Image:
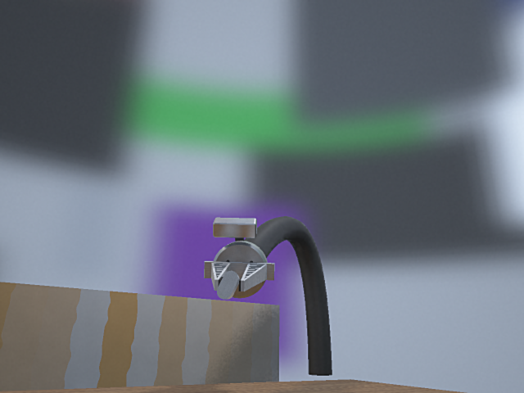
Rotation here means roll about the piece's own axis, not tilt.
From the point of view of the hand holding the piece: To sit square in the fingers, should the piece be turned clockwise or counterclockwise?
Clockwise

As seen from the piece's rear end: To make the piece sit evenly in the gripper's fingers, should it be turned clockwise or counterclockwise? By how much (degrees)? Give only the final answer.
Clockwise, 24°

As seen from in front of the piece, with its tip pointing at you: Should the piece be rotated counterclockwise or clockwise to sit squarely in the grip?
Counterclockwise
